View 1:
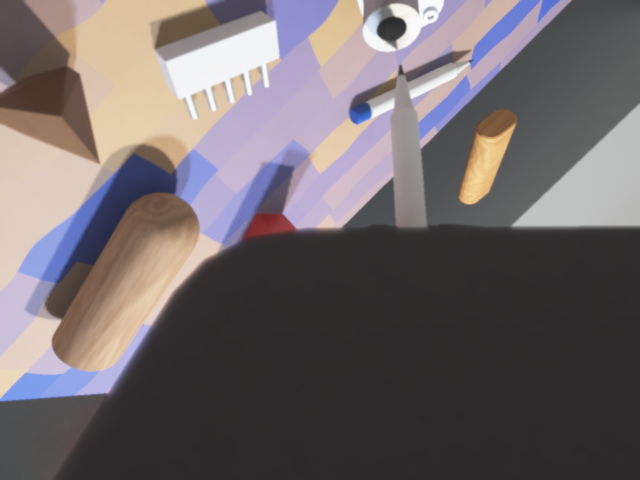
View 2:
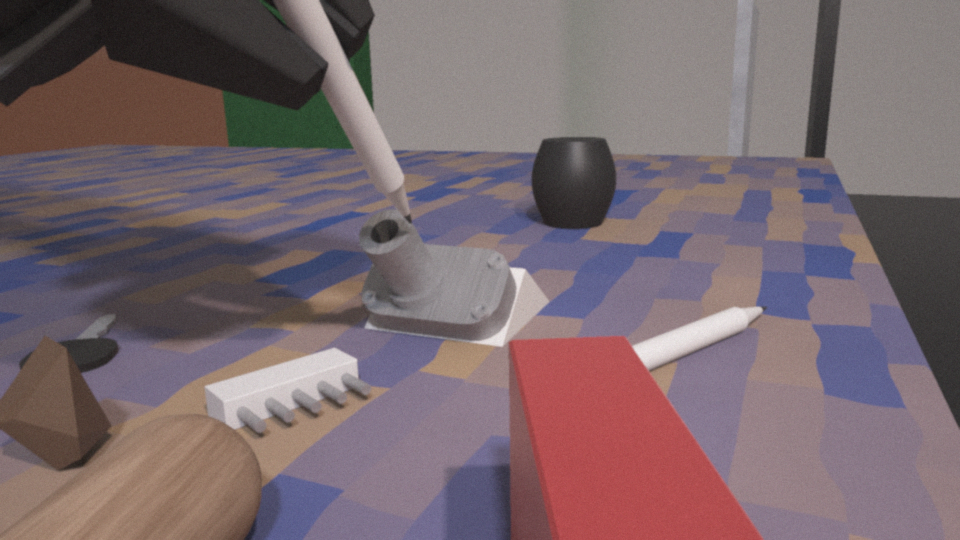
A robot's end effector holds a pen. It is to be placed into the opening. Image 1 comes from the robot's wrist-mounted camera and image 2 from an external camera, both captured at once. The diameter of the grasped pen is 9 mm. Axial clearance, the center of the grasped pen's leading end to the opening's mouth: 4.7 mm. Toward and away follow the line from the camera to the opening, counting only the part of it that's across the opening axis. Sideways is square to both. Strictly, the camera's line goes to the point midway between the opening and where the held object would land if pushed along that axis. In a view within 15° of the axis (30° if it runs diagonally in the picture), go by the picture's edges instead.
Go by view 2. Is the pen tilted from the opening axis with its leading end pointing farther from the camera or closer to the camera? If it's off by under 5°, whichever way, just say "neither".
neither

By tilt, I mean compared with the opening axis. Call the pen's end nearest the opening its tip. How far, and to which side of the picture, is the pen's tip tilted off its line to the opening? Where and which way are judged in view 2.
2.1° to the left

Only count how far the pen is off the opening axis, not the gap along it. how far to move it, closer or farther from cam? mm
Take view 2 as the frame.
farther, 7.4 mm

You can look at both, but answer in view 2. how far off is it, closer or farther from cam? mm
closer, 7.4 mm
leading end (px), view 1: (400, 65)
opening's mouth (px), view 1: (391, 29)
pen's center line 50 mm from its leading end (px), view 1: (409, 201)
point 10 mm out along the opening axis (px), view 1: (392, 54)
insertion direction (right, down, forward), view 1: [0.02, -0.95, 0.30]
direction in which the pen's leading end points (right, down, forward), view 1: [0.00, -0.96, 0.26]
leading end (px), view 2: (410, 222)
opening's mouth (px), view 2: (384, 231)
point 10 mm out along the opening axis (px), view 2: (372, 212)
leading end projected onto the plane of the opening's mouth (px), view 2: (416, 231)
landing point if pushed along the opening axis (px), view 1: (399, 54)

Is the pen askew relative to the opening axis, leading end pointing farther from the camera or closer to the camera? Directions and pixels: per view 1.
closer

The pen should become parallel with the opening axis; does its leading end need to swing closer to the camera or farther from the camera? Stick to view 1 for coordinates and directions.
farther

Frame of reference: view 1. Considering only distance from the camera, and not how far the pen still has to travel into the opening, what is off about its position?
It is too far from the camera

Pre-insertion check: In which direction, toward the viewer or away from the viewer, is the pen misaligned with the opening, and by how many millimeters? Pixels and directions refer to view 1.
Away from the viewer, 11.1 mm
